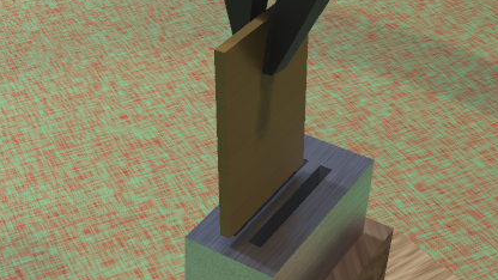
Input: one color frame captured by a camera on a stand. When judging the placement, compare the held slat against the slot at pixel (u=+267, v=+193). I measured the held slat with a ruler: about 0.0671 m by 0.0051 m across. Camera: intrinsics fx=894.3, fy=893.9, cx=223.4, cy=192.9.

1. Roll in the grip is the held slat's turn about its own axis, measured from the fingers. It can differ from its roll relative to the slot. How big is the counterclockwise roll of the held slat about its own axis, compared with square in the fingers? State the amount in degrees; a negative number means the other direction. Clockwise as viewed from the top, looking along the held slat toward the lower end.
0
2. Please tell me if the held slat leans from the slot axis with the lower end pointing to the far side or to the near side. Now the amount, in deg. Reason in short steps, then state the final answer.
Lower end at [263, 197]
50 mm back along its center line: [264, 107]
If it were straight, that would be at [269, 108]
The difference has a component of 1.3 px to the far side
At about 1.28 px/mm, that's 1.3 / 1.28 = 1.0 mm
Its top leans asin(1.0 / 50) = 1° that way, so its lower end points to the near side
Answer: 1° to the near side
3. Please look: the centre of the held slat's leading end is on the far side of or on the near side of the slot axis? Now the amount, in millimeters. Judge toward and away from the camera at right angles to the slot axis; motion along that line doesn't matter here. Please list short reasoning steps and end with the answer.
Lower end at [263, 197], slot at [267, 193]
Gap along the axis ≈ 4.1 mm
Pushed straight in, it lands at [263, 204]
Its miss has a component of 10.5 px to the near side
Scale that way ≈ 1.34 px/mm
Offset = 10.5 / 1.34 = 7.8 mm
Answer: 7.8 mm to the near side
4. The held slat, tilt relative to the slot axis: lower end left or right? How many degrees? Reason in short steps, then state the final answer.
Lower end at [263, 197]
50 mm back along its center line: [264, 107]
If it were straight, that would be at [269, 108]
The difference has a component of 5.0 px left
At about 2.31 px/mm, that's 5.0 / 2.31 = 2.2 mm
Its top leans asin(2.2 / 50) = 3° that way, so its lower end points right
Answer: 3° right
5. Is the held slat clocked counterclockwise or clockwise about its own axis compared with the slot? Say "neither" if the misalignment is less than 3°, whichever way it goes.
neither
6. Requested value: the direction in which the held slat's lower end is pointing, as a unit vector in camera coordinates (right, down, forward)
[0.02, 0.79, 0.61]
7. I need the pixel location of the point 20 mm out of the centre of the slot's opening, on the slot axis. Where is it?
[270, 160]
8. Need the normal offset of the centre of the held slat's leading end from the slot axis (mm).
8.1
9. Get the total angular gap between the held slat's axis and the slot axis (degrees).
3
